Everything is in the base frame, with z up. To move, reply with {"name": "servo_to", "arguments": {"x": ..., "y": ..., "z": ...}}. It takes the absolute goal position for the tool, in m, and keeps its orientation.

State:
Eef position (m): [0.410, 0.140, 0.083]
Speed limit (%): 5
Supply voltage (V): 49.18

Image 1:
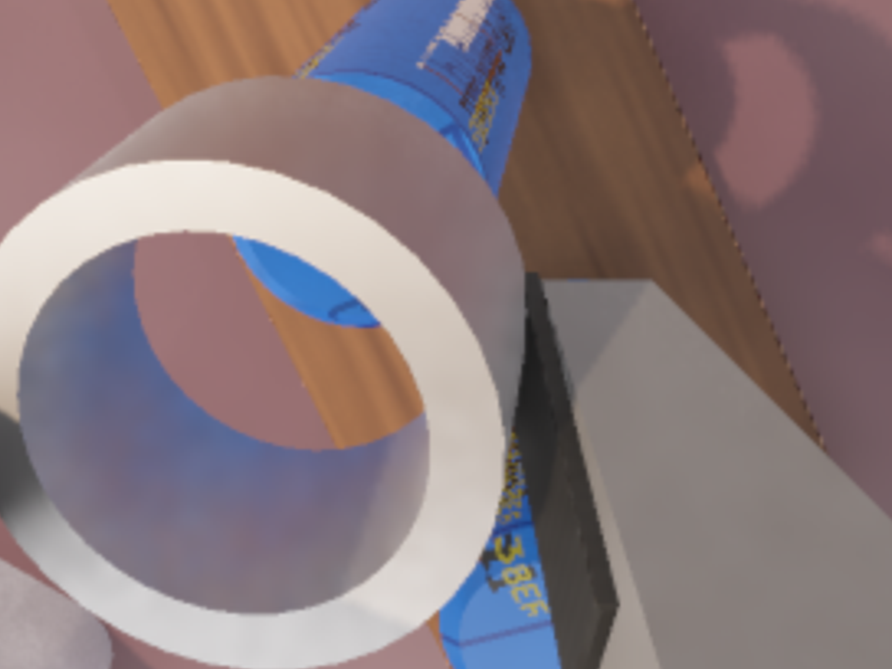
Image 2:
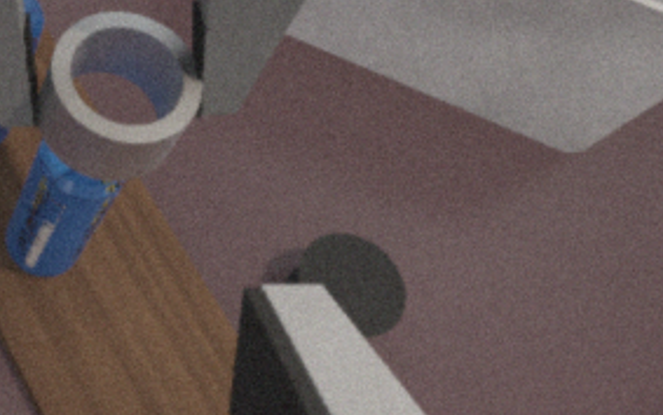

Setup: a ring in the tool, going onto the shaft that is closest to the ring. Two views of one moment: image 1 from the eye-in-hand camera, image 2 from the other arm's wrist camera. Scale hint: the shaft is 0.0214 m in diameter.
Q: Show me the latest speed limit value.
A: 5%
